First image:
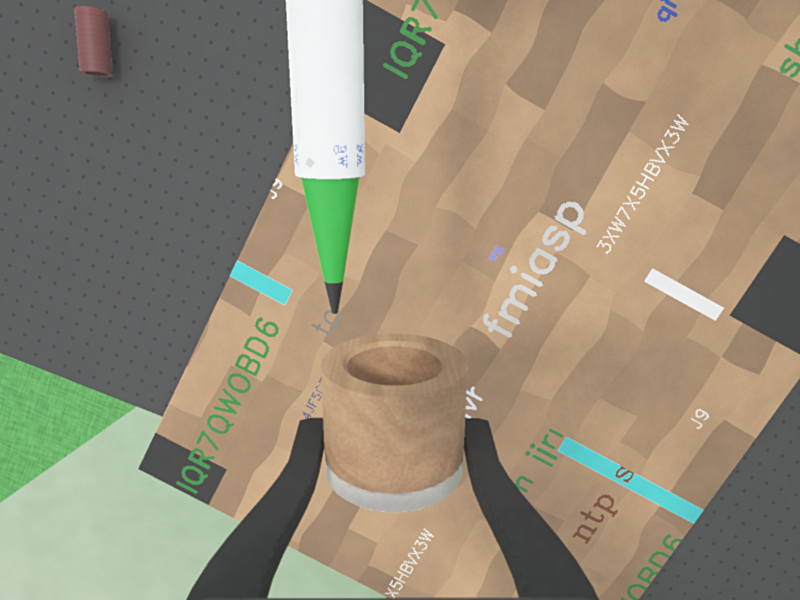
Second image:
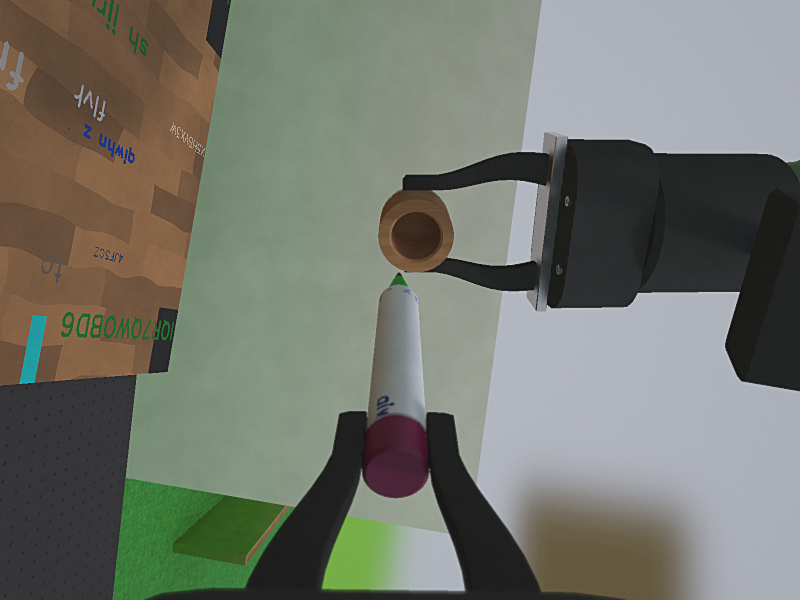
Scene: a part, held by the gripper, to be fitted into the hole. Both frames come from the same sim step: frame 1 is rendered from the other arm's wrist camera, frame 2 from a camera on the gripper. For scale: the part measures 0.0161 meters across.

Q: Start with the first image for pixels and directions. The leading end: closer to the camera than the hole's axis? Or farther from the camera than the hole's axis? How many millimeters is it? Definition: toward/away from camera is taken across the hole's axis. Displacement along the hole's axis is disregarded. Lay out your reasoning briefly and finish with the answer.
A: The first image: leading end at (334, 312), hole at (394, 361)
The second image: leading end at (399, 274), hole at (416, 236)
Let g be the gap along the axis, d the offset away from the first image's camera, and s the offset to the right in the first image
s ≈ -14.7 mm
In the first image it looks 12.2 mm out along the axis: 0.91 g + 0.42 d + 0.03 s = 12.2
In the second image it looks -9.3 mm across the axis (right is positive): -1.0 d + 0.04 s = -9.3
Solving: g = 9.9 mm, d = 8.7 mm
Answer: 8.7 mm farther

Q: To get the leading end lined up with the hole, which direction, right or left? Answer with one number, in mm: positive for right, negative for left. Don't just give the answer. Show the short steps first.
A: Leading end at (334, 312), hole at (394, 361)
Gap along the axis ≈ 9.8 mm
Pushed straight in, it lands at (336, 348)
Its miss has a component of 58.3 px left
Scale that way ≈ 3.97 px/mm
Offset = 58.3 / 3.97 = 14.7 mm
Answer: 14.7
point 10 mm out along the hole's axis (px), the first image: (394, 323)
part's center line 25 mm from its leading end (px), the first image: (331, 214)
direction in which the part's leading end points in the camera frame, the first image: [-0.01, 0.95, 0.32]
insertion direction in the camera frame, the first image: [-0.01, 0.95, 0.32]
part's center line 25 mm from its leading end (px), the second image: (398, 294)
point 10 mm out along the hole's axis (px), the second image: (416, 243)
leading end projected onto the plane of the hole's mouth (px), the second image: (399, 267)

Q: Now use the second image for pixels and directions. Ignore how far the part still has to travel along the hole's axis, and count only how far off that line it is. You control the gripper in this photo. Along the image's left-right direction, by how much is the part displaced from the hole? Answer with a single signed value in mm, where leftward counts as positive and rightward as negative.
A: +8.5 mm
